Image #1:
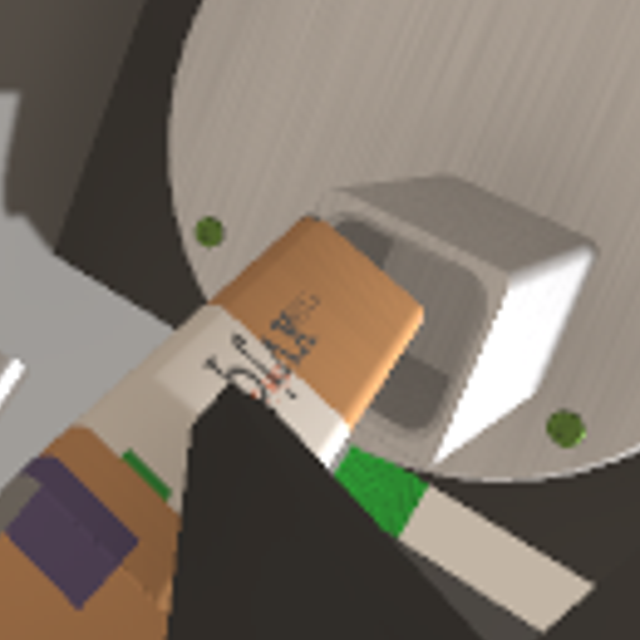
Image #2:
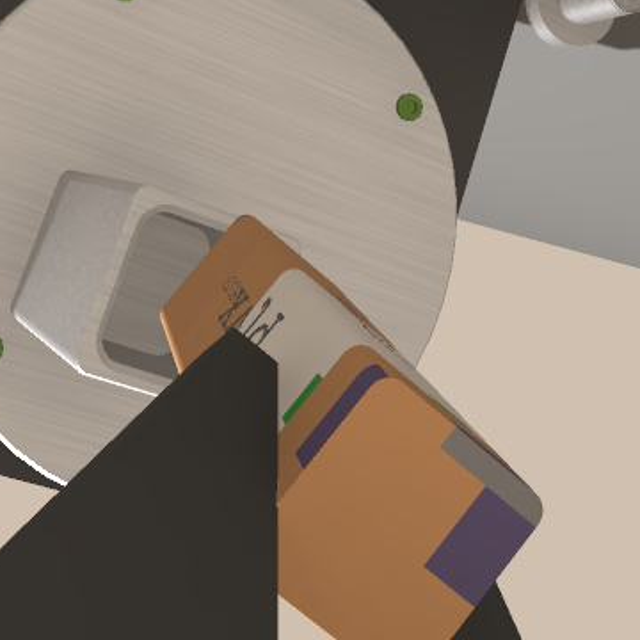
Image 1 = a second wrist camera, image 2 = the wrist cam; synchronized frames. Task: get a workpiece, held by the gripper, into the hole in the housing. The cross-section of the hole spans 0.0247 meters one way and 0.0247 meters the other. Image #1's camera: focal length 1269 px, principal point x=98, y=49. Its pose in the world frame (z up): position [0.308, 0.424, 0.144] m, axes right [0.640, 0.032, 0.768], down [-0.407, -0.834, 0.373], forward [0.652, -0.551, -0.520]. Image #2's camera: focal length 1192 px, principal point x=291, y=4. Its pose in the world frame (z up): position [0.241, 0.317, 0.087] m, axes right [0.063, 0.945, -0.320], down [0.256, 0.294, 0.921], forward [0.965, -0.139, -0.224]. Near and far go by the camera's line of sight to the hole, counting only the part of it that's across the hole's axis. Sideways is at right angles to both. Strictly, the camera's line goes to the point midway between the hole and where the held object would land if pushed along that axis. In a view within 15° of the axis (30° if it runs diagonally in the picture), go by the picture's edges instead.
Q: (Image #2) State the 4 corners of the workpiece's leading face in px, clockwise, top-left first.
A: x=244, y=208, x=344, y=293, x=257, y=400, x=154, y=316
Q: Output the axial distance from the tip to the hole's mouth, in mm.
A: 15.8 mm
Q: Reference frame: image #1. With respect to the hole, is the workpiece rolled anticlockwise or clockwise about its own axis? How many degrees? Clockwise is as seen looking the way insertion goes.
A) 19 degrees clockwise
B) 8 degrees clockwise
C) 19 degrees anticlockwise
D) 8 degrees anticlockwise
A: A
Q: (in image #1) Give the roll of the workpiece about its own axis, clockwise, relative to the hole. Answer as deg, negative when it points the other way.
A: 19
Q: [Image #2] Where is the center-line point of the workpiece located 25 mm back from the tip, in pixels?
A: x=282, y=354
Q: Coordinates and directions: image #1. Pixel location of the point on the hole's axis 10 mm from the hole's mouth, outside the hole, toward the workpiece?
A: x=351, y=334
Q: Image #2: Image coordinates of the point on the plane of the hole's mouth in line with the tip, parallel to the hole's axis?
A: x=215, y=290
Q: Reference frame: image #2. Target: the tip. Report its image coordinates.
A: x=251, y=304
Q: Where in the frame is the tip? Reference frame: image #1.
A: x=323, y=311
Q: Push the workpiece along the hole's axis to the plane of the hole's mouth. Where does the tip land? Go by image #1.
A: x=366, y=297
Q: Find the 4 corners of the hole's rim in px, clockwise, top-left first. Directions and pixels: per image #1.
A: x=335, y=210, x=488, y=288, x=421, y=443, x=275, y=356
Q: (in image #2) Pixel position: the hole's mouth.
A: x=193, y=303
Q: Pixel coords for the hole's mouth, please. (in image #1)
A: x=377, y=324
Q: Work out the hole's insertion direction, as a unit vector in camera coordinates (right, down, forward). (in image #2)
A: [-0.40, 0.08, 0.91]
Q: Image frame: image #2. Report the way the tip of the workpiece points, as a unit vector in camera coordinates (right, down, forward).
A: [-0.20, -0.01, 0.98]
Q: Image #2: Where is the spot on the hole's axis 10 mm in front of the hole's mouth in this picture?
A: x=214, y=312
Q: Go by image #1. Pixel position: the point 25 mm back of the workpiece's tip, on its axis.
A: x=260, y=383
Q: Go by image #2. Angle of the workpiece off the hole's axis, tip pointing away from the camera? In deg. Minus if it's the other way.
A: 9
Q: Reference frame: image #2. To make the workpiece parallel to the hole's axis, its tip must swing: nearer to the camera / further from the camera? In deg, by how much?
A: Nearer, 9 degrees
